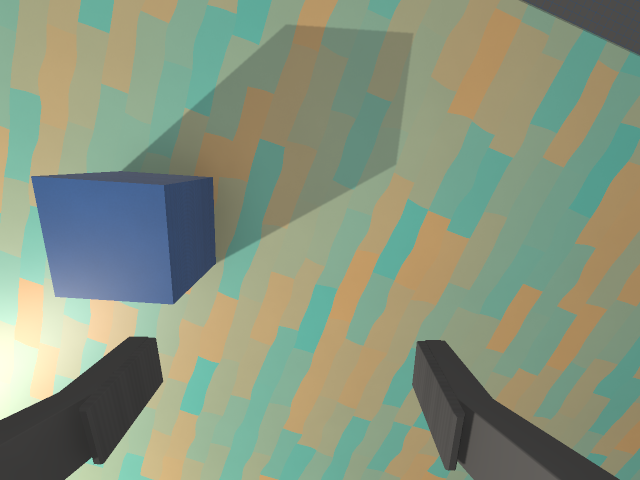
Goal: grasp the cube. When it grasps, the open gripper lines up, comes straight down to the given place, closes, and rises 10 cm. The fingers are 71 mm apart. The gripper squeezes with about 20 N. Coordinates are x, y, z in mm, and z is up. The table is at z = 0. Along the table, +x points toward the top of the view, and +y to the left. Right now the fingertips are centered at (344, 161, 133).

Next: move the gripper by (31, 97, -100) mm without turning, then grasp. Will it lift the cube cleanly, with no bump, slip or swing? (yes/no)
yes
